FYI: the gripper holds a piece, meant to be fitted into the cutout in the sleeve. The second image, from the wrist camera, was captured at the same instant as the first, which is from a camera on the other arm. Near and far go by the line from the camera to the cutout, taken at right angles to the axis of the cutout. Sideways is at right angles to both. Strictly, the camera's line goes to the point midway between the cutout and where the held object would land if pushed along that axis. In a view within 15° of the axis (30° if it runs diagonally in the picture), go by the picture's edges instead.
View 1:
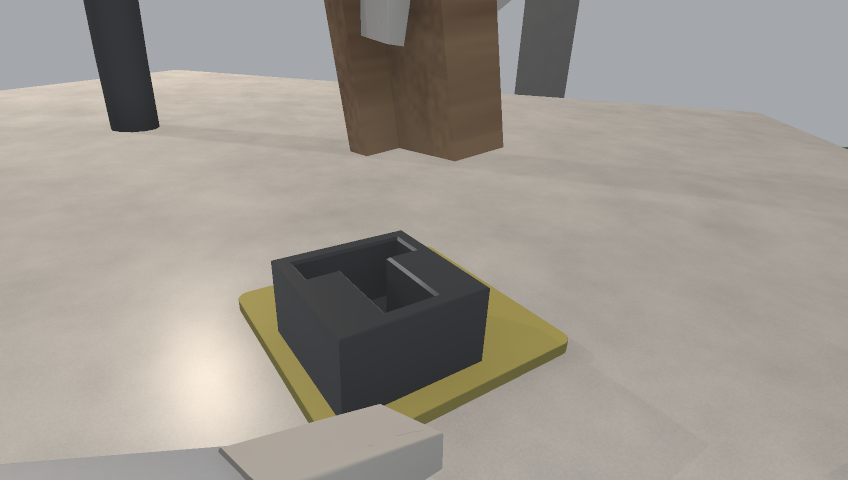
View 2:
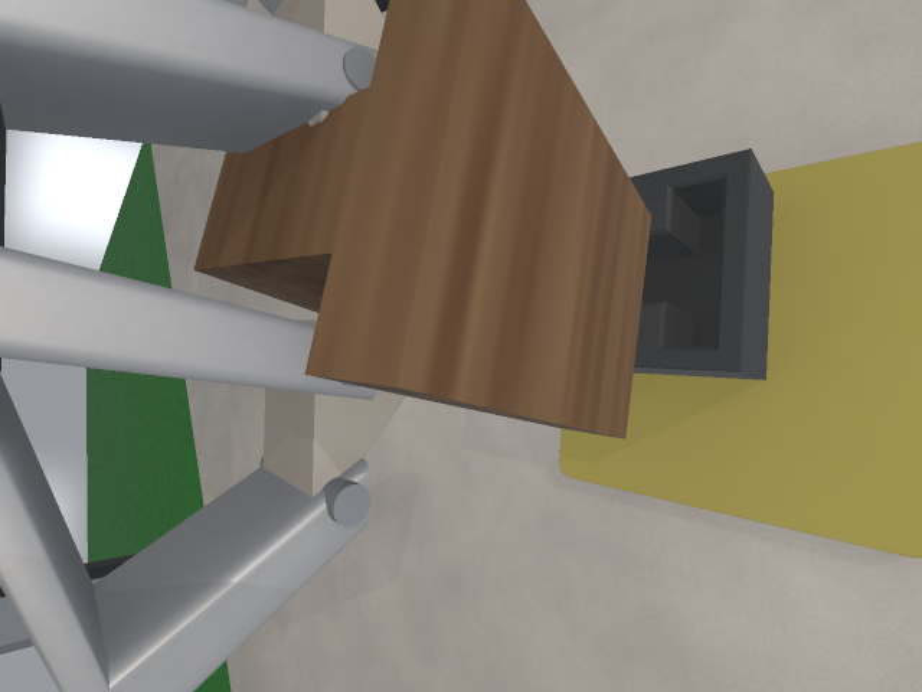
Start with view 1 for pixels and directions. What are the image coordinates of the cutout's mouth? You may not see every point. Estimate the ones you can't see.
(376, 273)

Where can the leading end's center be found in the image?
(437, 145)

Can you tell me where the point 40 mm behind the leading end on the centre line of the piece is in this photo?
(423, 7)

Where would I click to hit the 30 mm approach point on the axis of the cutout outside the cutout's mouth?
(376, 188)

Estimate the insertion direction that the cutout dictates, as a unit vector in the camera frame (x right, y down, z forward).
[-0.04, 0.91, 0.42]

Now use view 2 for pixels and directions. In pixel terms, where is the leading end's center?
(535, 321)

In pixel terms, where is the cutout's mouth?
(633, 269)

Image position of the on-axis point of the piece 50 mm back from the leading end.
(352, 214)

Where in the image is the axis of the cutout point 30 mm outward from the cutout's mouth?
(579, 237)

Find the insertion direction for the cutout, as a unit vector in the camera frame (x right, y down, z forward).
[0.68, 0.12, 0.73]

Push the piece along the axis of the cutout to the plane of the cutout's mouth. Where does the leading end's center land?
(620, 345)

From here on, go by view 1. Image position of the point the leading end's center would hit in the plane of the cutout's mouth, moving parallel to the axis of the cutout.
(431, 261)

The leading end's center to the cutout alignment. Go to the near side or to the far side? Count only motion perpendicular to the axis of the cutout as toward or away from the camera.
near side

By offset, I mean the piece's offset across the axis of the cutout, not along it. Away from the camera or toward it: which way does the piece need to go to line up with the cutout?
toward

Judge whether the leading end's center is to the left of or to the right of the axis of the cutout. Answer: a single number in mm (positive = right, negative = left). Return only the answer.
18.8

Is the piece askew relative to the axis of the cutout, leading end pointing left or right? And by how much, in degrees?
right, 9 degrees

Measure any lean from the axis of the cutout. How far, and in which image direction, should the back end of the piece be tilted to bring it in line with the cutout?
9° to the right

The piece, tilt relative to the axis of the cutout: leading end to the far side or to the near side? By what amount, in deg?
near side, 1 degree
